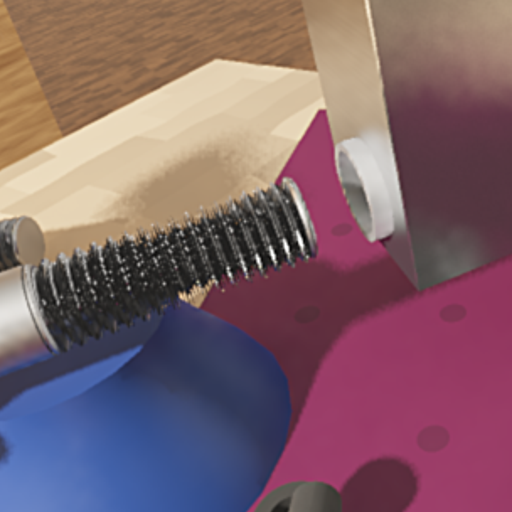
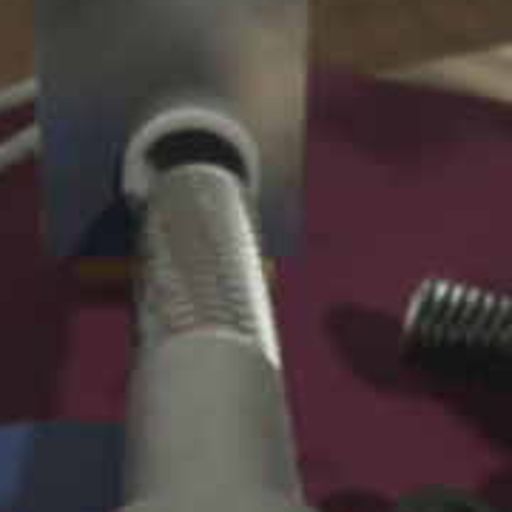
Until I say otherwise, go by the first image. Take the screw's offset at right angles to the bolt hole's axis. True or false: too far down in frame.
True
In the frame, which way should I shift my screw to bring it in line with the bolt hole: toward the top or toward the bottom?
top
